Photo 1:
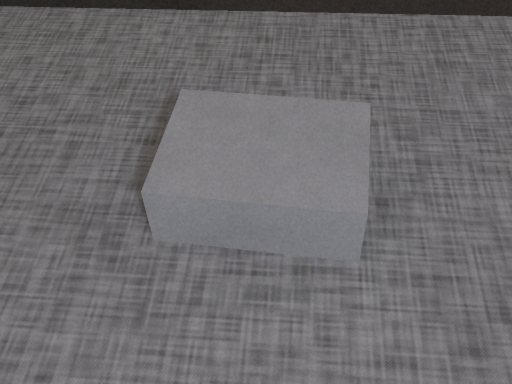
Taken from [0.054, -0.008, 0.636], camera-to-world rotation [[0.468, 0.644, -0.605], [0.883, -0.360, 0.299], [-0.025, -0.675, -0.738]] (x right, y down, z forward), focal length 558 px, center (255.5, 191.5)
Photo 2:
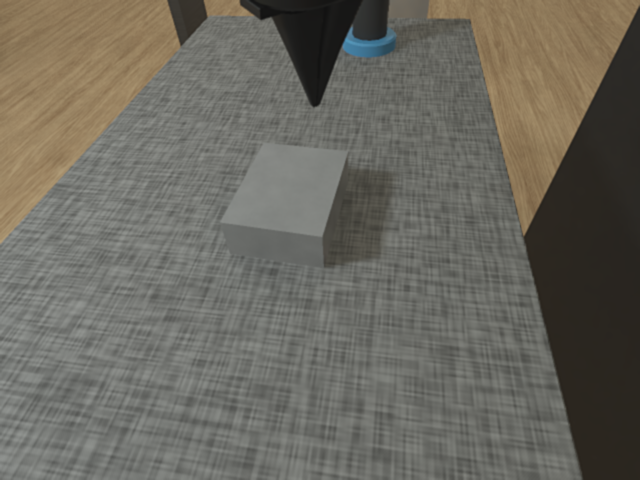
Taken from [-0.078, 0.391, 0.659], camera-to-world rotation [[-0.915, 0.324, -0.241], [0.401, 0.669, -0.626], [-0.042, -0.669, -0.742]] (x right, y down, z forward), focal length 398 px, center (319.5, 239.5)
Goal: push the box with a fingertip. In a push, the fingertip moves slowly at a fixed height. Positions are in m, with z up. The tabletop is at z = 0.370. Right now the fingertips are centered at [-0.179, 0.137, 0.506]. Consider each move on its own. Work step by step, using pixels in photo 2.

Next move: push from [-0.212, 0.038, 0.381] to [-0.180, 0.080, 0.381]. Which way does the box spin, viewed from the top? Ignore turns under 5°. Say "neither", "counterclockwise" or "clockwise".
Center of mass: [291, 200]
Path: [313, 159] to [301, 188]
Looking along the push, its line passes 0.001 m left of the center of mass.
That leaves almost no lever to turn it.
Answer: neither

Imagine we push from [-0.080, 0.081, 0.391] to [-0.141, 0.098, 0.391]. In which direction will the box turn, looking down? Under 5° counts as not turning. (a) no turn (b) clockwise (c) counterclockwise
Center of mass: [291, 200]
Path: [206, 210] to [270, 203]
The line of the push goes through the center of mass.
That leaves almost no lever to turn it.
Answer: a

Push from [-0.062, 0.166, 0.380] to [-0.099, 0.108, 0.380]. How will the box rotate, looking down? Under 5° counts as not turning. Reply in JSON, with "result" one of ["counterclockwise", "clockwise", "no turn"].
Center of mass: [291, 200]
Path: [211, 287] to [234, 230]
Looking along the push, its line passes 0.050 m left of the center of mass.
Pushing on the left turns it clockwise.
Answer: {"result": "clockwise"}

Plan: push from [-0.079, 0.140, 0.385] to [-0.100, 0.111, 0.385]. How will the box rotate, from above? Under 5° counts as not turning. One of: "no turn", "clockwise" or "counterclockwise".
Center of mass: [291, 200]
Path: [221, 256] to [235, 228]
Looking along the push, its line passes 0.045 m left of the center of mass.
Pushing on the left turns it clockwise.
Answer: clockwise

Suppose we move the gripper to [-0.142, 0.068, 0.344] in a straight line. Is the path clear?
Path of the gripper's tip: [315, 105] to [268, 217]
Height above the table: 0.136 m to -0.026 m
After 0.105 m, a finger hits the box at [284, 182].
Answer: No
